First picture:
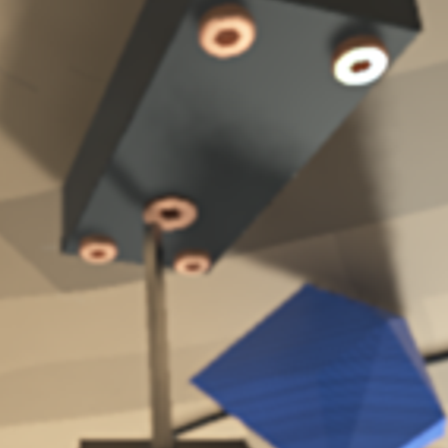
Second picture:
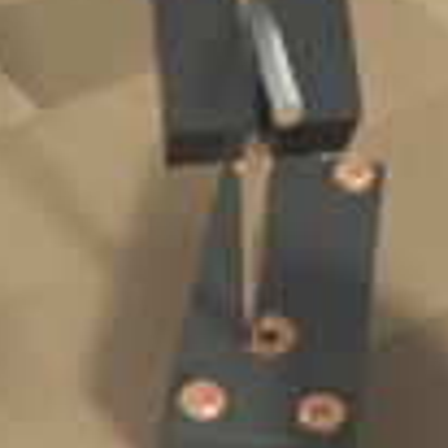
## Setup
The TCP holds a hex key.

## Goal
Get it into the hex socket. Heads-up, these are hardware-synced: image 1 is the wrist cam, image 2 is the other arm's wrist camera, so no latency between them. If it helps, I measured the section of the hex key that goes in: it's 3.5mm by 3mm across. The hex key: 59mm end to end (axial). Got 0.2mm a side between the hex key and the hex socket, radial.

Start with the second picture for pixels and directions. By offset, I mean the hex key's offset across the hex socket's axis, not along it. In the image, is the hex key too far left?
Yes
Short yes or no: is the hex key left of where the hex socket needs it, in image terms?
Yes
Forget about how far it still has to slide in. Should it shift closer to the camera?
No
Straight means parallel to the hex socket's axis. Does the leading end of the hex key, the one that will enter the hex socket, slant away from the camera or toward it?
toward
